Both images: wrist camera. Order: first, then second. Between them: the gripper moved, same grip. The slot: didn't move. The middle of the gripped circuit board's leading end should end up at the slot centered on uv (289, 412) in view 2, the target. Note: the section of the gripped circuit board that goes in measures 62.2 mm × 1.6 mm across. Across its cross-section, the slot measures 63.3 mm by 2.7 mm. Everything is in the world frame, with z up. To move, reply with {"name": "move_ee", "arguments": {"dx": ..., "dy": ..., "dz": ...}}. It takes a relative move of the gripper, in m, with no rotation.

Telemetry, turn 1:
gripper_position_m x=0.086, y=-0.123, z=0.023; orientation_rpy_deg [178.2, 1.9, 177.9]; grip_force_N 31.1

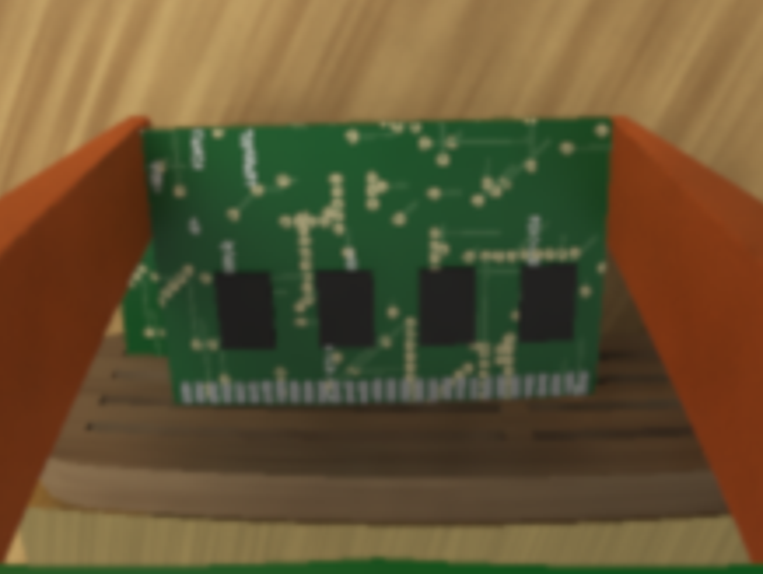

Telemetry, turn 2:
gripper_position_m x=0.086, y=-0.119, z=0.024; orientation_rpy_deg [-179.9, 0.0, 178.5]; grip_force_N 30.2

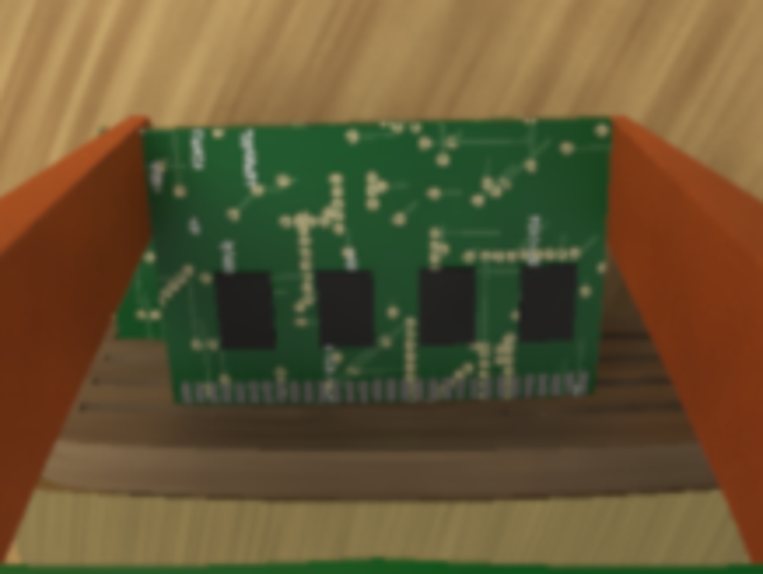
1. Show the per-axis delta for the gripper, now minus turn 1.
x=0.000, y=0.004, z=0.001
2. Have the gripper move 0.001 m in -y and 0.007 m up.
{"name": "move_ee", "arguments": {"dx": 0.000, "dy": -0.001, "dz": 0.007}}
